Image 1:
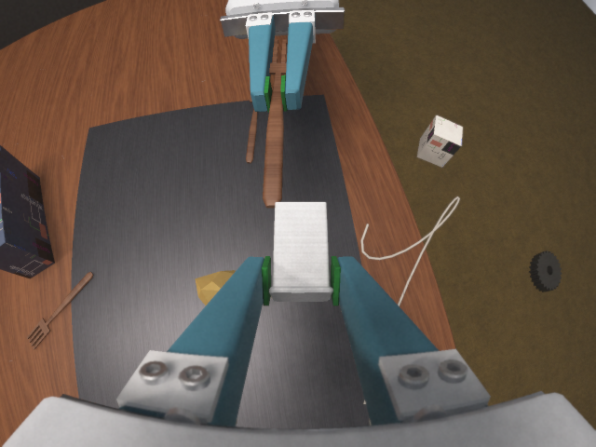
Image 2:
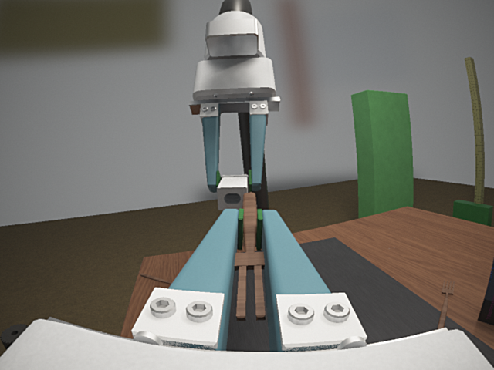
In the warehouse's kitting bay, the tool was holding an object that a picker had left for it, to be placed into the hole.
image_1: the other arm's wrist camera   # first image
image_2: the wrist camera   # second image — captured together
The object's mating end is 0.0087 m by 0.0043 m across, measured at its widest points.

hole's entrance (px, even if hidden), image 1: (300, 211)
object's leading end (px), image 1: (271, 206)
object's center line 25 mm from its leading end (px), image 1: (273, 160)
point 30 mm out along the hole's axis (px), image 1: (300, 156)
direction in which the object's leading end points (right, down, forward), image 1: [0.00, 0.91, -0.42]
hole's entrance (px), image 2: (232, 198)
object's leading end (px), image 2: (249, 194)
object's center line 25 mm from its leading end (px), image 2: (249, 204)
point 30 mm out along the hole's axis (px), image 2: (229, 212)
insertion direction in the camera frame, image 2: [0.01, -0.23, 0.97]
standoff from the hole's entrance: 0.5 mm
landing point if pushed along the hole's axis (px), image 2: (249, 194)
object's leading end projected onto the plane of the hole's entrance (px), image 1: (271, 208)
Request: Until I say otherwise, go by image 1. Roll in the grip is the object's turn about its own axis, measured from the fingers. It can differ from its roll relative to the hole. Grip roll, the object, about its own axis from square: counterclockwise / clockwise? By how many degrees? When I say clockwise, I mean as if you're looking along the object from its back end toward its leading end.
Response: 4.4 degrees counterclockwise
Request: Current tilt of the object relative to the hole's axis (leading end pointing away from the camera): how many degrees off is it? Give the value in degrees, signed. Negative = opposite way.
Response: -0.2
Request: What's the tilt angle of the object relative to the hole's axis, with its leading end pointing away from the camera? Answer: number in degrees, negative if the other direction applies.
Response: -0.2
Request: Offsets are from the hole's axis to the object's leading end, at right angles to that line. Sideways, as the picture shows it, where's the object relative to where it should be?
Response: Too far left
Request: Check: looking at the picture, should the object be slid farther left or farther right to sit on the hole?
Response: Farther right
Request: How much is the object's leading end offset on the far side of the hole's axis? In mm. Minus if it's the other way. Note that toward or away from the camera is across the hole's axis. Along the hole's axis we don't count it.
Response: -2.5
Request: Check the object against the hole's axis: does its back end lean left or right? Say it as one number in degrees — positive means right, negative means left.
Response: -0.2
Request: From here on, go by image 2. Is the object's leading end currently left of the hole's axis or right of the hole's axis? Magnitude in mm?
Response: 11.8 mm right
